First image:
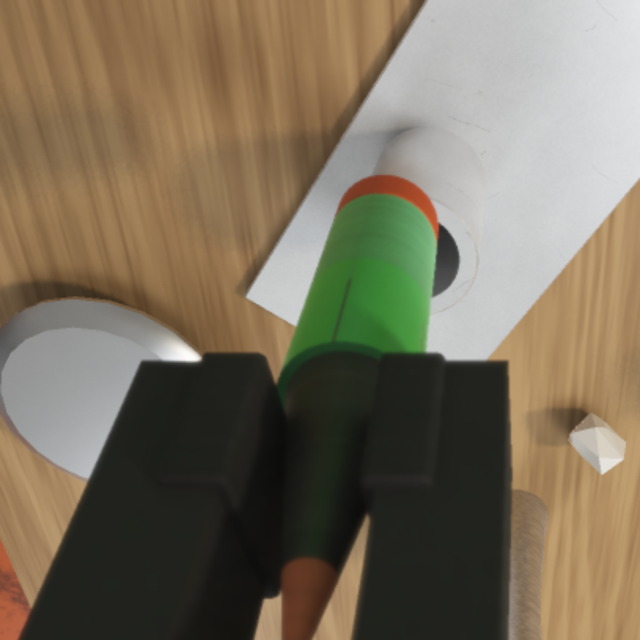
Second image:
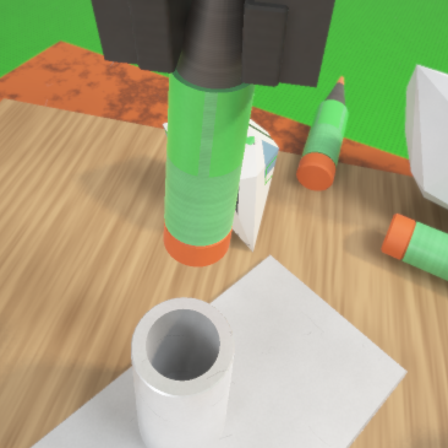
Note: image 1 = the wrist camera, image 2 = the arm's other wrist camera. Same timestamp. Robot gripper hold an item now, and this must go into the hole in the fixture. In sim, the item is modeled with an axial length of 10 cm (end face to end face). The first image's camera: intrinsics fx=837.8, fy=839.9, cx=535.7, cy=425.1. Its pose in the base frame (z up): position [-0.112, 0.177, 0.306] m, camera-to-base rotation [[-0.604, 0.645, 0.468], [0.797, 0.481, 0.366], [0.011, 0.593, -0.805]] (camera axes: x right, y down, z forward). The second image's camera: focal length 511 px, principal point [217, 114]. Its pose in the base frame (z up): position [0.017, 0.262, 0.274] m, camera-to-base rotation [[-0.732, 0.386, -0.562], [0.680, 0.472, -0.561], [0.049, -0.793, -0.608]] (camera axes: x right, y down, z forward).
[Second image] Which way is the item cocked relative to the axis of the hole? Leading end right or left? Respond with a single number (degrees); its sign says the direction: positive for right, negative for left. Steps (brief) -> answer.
Leading end at [196, 240]
50 mm back along its center line: [210, 99]
If it were straight, that would be at [201, 97]
The difference has a component of 8.6 px right
At about 4.46 px/mm, that's 8.6 / 4.46 = 1.9 mm
Its back end leans asin(1.9 / 50) = 2° that way, so its leading end points left
Answer: -2
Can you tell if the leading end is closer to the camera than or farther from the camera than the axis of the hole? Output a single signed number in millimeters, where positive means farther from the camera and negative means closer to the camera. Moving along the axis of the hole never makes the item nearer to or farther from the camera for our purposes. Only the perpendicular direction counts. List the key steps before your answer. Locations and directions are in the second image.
The second image: leading end at [196, 240], hole at [183, 342]
The first image: leading end at [388, 221], hole at [412, 258]
Let g be the gap along the axis, d the offset away from the second image's camera, and s the offset to the right in the second image
s ≈ 3.1 mm
In the second image it looks 26.4 mm out along the axis: 0.48 g + 0.88 d - 0.02 s = 26.4
In the first image it looks -5.3 mm out along the axis: 0.44 g - 0.79 d - 0.43 s = -5.3
Solving: g = 22.7 mm, d = 17.7 mm
Answer: 17.7
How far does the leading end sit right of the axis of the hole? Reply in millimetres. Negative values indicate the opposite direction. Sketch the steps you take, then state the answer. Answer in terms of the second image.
Leading end at [196, 240], hole at [183, 342]
Gap along the axis ≈ 22.7 mm
Pushed straight in, it lands at [194, 287]
Its miss has a component of 10.3 px right
Scale that way ≈ 3.37 px/mm
Offset = 10.3 / 3.37 = 3.1 mm
Answer: 3.1
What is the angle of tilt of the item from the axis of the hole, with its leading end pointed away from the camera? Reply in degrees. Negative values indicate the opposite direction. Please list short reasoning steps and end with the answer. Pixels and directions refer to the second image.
Leading end at [196, 240]
50 mm back along its center line: [210, 99]
If it were straight, that would be at [201, 97]
The difference has a component of 1.9 px closer to the camera
At about 2.61 px/mm, that's 1.9 / 2.61 = 0.7 mm
Its back end leans asin(0.7 / 50) = 1° that way, so its leading end points farther from the camera
Answer: 1
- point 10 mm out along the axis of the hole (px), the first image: [407, 278]
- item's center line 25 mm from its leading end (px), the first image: [374, 283]
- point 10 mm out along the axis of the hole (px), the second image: [183, 323]
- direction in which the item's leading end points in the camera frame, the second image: [-0.09, 0.78, 0.62]
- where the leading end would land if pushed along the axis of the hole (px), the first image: [402, 178]
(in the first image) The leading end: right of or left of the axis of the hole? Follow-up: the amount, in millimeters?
6.5 mm left
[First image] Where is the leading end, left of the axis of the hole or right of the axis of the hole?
left
